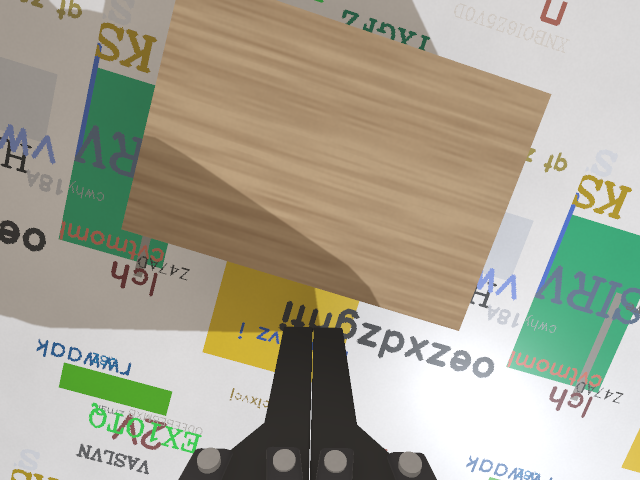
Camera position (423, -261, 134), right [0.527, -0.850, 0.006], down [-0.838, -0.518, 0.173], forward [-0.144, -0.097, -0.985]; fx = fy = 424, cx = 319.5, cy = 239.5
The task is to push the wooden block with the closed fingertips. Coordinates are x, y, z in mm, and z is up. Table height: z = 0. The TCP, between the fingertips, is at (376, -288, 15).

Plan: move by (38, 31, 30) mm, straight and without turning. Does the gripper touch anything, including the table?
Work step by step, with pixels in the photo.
Path of the gripper's tip: (312, 348) to (281, 191)
Height above the table: 15 mm to 45 mm
After 24 mm, a finger hits the wooden block at (334, 272).
Answer: Yes.
